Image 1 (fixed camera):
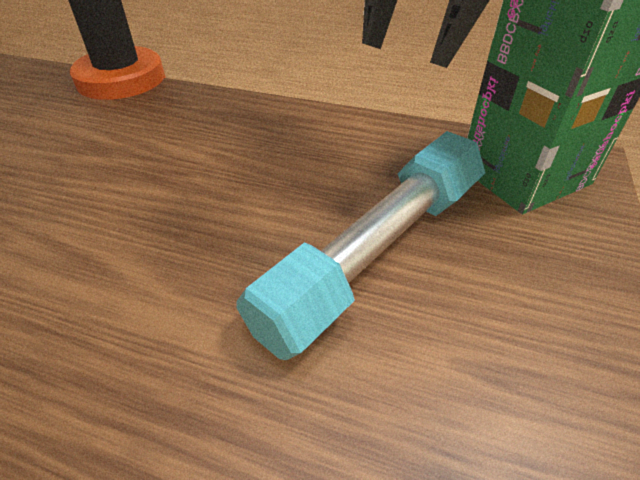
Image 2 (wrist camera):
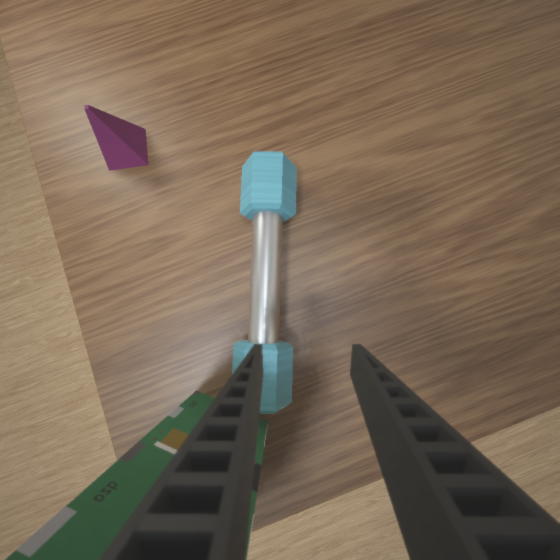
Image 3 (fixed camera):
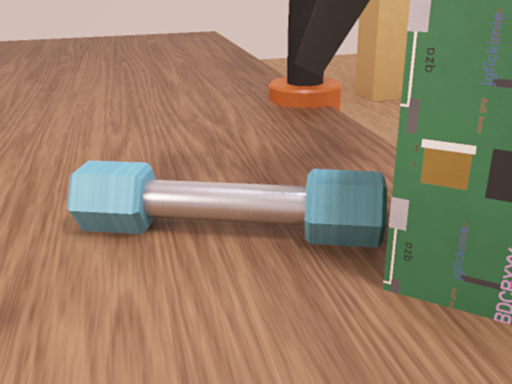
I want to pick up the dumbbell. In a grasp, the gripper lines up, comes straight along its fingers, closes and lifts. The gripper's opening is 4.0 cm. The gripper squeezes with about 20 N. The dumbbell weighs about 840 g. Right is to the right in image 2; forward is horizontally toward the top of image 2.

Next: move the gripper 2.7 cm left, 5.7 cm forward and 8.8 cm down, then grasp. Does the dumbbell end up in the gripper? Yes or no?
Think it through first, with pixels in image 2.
Open fingertips: (239, 269) and (288, 268)
Their height above the table: 1.4 cm
Way in: clear.
The fingers overlap it by 2.3 cm from their tips.
Width at the pads: 2.4 cm
Once gripped, the pads press on it head-on.
Weight: about 840 g
Center of mass: (265, 277)
The pads can hold that.
Answer: Yes

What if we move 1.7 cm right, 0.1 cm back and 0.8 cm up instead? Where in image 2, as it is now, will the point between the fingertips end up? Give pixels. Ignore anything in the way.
(349, 364)

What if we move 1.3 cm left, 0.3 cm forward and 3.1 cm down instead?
(278, 343)

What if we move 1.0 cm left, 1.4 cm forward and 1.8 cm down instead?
(285, 326)

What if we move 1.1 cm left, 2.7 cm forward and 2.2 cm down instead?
(282, 302)
